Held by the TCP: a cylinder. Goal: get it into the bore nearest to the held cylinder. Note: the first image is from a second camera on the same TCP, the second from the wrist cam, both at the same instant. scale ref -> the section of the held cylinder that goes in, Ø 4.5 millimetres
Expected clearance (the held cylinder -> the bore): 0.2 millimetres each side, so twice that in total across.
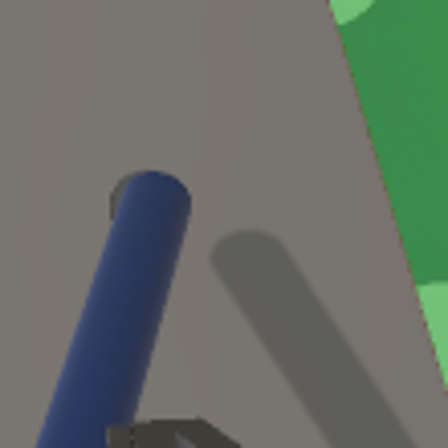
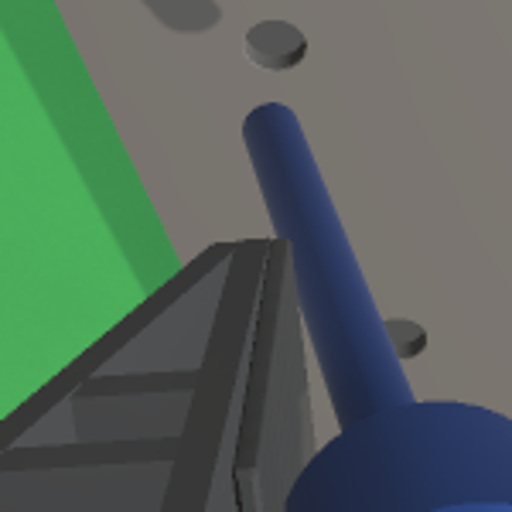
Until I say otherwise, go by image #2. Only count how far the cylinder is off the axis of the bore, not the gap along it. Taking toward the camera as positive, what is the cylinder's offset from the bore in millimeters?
-1.0 mm
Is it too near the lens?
No
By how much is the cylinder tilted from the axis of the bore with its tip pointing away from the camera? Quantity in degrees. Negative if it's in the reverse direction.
19.7
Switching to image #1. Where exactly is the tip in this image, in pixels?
(156,204)
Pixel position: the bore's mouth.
(148,208)
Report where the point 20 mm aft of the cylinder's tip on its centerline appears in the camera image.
(113,343)
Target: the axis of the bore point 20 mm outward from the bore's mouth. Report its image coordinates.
(168,234)
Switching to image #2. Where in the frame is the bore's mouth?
(274,46)
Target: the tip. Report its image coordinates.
(270,130)
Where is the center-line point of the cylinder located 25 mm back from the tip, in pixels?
(320,261)
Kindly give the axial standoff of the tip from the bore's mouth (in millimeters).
9.5
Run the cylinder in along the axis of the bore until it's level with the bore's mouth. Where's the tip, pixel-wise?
(275,55)
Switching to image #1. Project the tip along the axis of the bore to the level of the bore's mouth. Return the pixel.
(147,193)
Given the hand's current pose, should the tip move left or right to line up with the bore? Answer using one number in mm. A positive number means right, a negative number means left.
0.1
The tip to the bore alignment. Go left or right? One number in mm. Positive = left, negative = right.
-0.1
